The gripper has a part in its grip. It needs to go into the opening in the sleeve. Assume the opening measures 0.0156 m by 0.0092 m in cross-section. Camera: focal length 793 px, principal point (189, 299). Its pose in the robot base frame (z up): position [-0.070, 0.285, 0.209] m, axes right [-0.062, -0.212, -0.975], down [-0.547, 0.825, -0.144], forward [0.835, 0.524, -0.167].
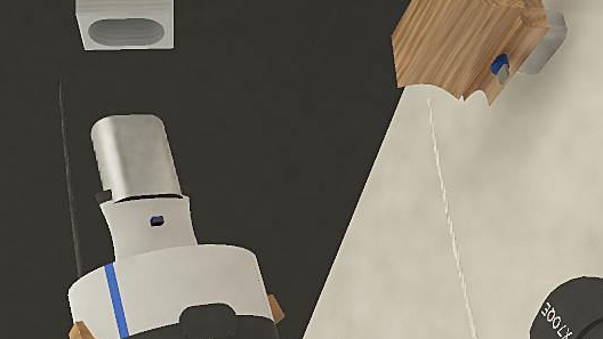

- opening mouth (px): (126, 32)
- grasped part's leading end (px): (126, 126)
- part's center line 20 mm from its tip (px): (148, 214)
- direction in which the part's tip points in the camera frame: [-0.24, -0.92, 0.30]
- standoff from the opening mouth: 18 mm
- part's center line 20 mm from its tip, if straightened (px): (125, 217)
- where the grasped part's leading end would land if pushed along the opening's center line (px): (127, 50)
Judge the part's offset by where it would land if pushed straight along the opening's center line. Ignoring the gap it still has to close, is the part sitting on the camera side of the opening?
No
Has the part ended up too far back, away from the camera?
Yes
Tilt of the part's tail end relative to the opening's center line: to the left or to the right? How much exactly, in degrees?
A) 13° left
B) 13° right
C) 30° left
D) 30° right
B
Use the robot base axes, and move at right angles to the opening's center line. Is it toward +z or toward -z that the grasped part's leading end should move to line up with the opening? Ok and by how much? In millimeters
1 mm +z
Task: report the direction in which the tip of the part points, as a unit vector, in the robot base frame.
[0.77, -0.55, 0.31]
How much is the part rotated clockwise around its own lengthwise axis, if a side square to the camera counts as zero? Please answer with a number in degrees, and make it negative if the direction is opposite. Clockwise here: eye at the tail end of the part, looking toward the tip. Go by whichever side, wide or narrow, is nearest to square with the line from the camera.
22
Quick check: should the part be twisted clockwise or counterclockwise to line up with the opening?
counterclockwise
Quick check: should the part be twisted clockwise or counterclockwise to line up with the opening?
counterclockwise
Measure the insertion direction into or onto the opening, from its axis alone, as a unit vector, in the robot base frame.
[0.76, -0.64, 0.10]
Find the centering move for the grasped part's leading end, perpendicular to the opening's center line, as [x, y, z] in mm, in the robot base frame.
[-4.0, -4.5, 1.0]
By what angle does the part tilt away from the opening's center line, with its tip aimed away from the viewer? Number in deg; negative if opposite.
3
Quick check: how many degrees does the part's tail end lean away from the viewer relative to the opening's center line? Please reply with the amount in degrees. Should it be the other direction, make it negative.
-3
